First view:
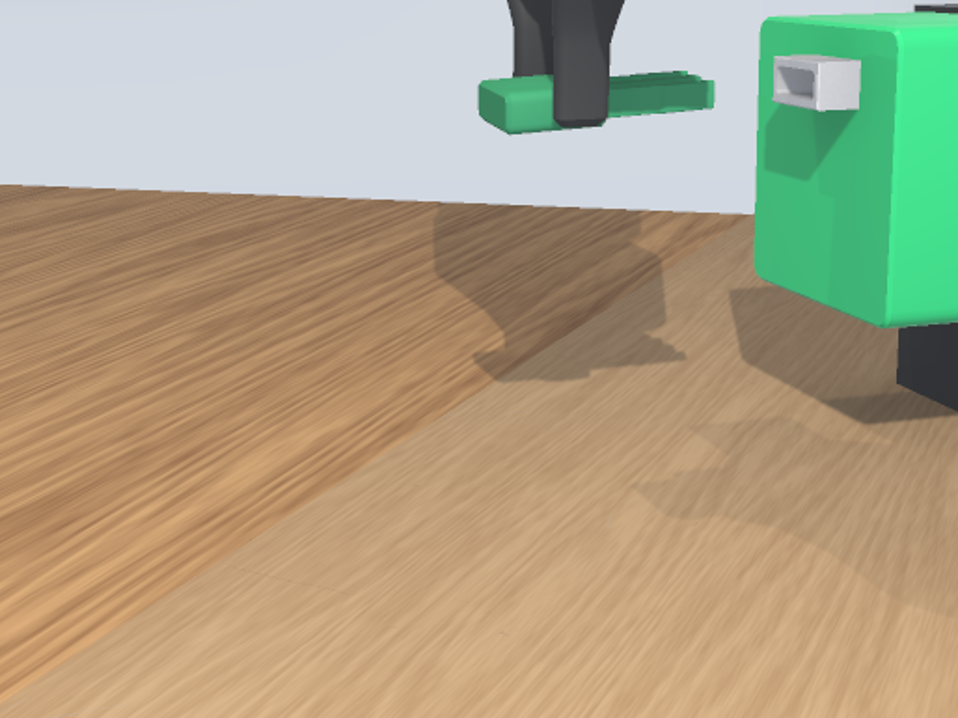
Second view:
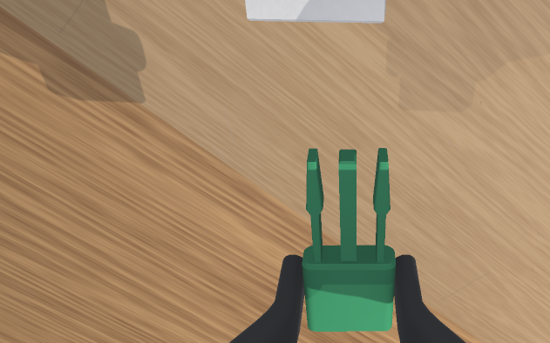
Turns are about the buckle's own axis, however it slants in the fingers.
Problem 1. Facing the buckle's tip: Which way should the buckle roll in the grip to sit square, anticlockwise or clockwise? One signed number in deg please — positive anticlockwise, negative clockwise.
0
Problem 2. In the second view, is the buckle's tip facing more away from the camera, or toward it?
Toward
